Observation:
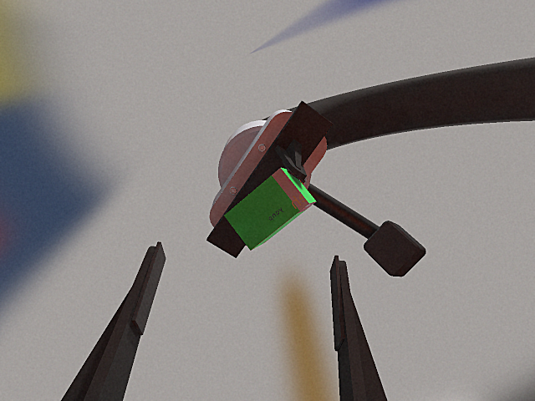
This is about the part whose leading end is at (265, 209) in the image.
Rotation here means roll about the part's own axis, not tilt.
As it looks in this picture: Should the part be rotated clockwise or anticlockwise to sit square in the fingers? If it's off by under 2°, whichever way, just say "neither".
anticlockwise
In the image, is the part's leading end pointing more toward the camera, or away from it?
toward
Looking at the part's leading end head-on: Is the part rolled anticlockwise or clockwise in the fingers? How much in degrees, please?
14° clockwise
